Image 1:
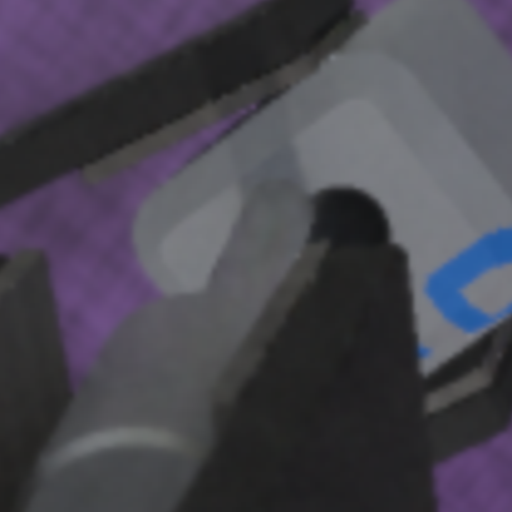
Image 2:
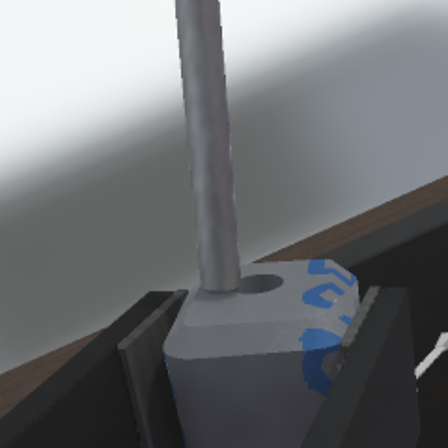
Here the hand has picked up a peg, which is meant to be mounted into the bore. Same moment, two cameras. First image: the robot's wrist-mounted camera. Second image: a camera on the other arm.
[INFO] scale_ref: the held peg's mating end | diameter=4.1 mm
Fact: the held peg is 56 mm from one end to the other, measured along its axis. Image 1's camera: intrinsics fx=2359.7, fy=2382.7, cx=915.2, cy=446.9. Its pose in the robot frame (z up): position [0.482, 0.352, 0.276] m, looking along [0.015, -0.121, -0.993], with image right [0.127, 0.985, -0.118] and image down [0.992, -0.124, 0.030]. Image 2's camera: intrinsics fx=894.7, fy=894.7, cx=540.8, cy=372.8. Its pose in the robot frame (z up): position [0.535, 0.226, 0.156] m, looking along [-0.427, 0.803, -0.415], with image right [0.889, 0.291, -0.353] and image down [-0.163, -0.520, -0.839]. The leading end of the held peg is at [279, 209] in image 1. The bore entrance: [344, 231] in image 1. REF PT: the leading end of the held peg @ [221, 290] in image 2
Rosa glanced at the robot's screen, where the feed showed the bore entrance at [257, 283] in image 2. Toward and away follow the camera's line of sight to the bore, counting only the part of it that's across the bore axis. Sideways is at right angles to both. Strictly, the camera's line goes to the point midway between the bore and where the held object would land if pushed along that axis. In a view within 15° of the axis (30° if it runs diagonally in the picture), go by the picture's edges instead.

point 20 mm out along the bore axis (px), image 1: [262, 330]
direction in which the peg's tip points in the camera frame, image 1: [-0.15, -0.33, 0.93]
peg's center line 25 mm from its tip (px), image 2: [200, 44]
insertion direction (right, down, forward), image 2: [0.01, 0.88, 0.47]
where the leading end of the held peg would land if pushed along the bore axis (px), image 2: [222, 293]
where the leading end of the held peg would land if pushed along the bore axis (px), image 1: [280, 207]
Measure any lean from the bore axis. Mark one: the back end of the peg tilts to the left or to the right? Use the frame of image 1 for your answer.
right
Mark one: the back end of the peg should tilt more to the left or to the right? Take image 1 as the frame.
left
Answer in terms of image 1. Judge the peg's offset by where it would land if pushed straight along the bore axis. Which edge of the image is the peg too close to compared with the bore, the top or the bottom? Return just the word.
top
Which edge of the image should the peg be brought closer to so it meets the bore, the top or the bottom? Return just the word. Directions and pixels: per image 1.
bottom
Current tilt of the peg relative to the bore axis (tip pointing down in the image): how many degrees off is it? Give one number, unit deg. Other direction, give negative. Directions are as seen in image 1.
1
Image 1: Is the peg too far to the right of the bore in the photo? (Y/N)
N
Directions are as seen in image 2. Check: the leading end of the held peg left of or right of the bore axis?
left
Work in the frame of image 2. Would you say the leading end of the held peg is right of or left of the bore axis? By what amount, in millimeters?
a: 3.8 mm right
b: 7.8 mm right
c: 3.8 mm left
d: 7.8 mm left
c
